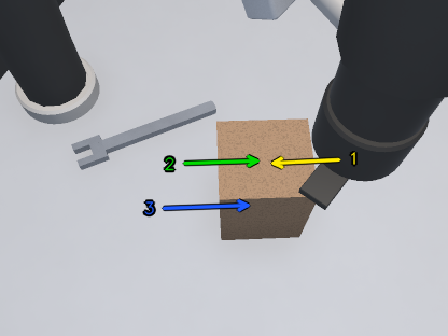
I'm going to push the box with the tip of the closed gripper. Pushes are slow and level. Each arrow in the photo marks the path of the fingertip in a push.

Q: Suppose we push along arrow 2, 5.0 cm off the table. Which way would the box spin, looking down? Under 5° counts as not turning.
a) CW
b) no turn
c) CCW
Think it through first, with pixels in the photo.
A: The push goes from [185, 163] to [257, 160].
In the photo, it goes mostly right.
The center of mass is at [261, 184].
The push's line passes above the center of mass.
Pushing right, above the center of mass, turns it clockwise.
Answer: a
